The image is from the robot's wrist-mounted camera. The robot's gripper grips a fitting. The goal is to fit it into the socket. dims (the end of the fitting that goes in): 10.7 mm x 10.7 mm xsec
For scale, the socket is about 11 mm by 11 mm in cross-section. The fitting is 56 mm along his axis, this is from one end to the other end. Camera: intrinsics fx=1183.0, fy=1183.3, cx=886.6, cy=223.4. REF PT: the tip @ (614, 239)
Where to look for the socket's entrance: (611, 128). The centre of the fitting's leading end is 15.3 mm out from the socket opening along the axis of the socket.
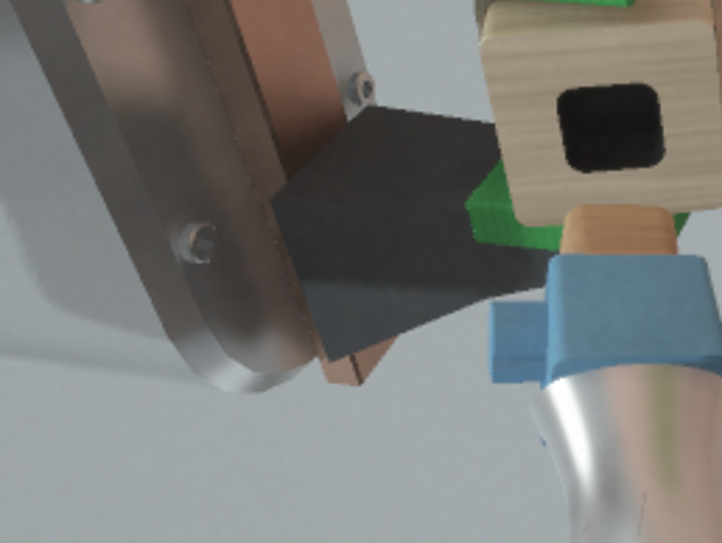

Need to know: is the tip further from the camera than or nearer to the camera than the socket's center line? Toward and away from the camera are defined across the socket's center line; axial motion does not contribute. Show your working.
Tip at (614, 239), socket at (611, 128)
Gap along the axis ≈ 15.3 mm
Pushed straight in, it lands at (615, 159)
Its miss has a component of 30.0 px further from the camera
Scale that way ≈ 7.64 px/mm
Offset = 30.0 / 7.64 = 3.9 mm
So: Further
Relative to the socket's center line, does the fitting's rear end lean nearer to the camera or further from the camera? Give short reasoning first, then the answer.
Tip at (614, 239)
30 mm back along its center line: (647, 495)
If it were straight, that would be at (612, 455)
The difference has a component of 47.9 px further from the camera
At about 8.26 px/mm, that's 47.9 / 8.26 = 5.8 mm
Its rear end leans asin(5.8 / 30) = 11° that way, so its tip points nearer to the camera
So: Further
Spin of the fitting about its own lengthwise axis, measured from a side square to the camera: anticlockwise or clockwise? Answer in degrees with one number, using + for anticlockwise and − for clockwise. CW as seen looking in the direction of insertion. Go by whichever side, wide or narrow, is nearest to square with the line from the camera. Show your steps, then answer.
Across its tip, its midline runs from (563, 238) to (664, 240)
Square to the camera, that would run from (563, 245) to (665, 233)
So it's rolled about 12° clockwise
So: -12
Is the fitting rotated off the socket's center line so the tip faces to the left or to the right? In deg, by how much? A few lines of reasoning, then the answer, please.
Tip at (614, 239)
30 mm back along its center line: (647, 495)
If it were straight, that would be at (612, 455)
The difference has a component of 36.6 px to the right
At about 12.18 px/mm, that's 36.6 / 12.18 = 3.0 mm
Its rear end leans asin(3.0 / 30) = 6° that way, so its tip points to the left
So: 6° left
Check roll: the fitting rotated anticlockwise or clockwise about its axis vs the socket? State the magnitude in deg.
14° clockwise
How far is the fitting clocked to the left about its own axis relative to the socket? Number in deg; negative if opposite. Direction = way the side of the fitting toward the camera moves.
-14
